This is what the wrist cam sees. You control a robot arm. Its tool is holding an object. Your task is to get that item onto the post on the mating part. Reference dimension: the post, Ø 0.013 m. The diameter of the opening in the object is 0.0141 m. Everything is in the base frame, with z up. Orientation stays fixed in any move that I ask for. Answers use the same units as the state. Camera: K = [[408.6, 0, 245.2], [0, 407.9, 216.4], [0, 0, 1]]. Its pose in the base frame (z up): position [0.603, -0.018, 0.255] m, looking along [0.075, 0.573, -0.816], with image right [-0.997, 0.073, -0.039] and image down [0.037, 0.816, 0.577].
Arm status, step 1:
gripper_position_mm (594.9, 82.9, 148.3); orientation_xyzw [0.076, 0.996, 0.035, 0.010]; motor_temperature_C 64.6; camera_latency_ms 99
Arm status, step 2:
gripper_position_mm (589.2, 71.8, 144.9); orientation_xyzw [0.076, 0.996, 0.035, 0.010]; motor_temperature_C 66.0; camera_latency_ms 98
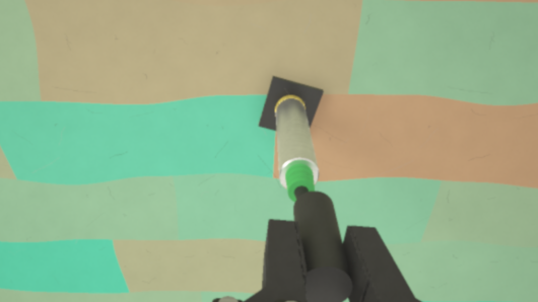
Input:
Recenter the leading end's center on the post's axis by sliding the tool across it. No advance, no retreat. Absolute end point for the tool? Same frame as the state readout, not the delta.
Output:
(592.9, 73.6, 144.9)
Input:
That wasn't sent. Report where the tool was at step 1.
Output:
(594.9, 82.9, 148.3)
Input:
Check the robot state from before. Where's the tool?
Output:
(589.2, 71.8, 144.9)
